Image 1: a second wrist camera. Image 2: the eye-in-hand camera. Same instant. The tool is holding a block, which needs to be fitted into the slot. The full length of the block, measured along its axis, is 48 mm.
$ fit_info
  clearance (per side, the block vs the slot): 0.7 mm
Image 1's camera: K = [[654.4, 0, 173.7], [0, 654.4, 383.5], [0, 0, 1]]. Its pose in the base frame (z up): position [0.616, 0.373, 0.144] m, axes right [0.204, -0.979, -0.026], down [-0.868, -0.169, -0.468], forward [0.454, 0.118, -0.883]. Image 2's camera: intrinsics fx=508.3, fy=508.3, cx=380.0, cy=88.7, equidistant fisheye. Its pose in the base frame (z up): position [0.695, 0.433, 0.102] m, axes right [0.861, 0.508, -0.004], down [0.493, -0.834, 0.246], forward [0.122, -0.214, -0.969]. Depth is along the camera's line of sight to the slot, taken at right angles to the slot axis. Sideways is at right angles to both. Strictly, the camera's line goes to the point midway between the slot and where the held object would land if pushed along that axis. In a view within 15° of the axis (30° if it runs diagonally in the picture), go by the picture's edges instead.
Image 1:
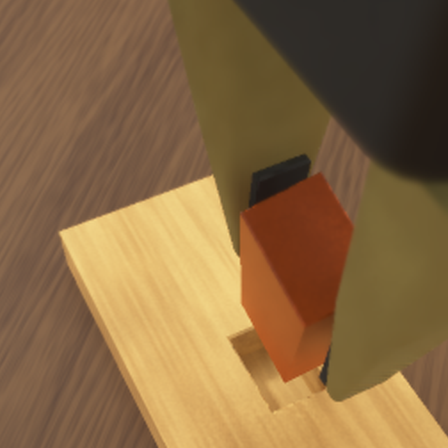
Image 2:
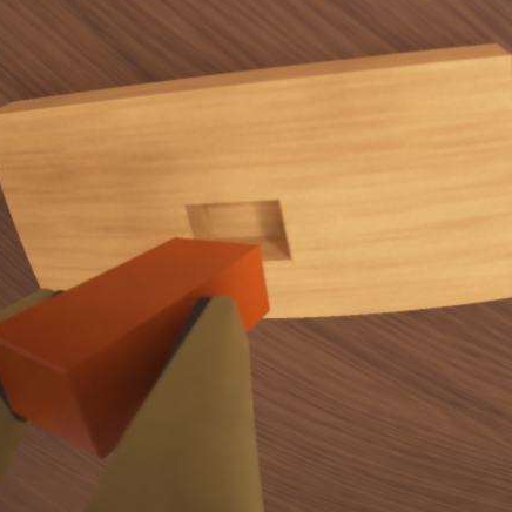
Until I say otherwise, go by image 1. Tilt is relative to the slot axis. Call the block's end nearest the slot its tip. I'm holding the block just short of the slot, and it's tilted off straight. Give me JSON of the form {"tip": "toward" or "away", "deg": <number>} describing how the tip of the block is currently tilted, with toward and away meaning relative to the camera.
{"tip": "away", "deg": 19}

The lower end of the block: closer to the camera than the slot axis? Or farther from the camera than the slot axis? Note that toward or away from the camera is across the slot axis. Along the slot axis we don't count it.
farther

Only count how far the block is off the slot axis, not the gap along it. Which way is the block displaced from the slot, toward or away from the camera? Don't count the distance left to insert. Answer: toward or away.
away

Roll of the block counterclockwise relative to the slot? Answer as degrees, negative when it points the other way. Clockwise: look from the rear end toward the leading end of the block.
0

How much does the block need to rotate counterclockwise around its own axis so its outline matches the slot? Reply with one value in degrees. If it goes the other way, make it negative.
0
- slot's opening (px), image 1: (278, 361)
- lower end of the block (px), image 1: (290, 328)
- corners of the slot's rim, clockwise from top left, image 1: (229, 338), (284, 315), (330, 385), (273, 411)
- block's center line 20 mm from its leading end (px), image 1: (297, 302)
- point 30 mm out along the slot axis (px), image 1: (296, 285)
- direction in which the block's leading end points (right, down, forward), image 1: [0.10, 0.17, 0.98]
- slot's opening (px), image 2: (237, 234)
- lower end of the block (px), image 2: (221, 273)
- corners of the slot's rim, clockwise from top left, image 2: (183, 206), (277, 201), (290, 261), (200, 264)
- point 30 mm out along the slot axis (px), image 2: (194, 320)
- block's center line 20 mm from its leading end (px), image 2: (159, 314)
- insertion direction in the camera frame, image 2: [0.00, -0.25, 0.97]
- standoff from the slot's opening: 13.4 mm
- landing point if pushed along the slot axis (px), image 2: (238, 239)
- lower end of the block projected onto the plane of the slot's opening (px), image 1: (283, 359)
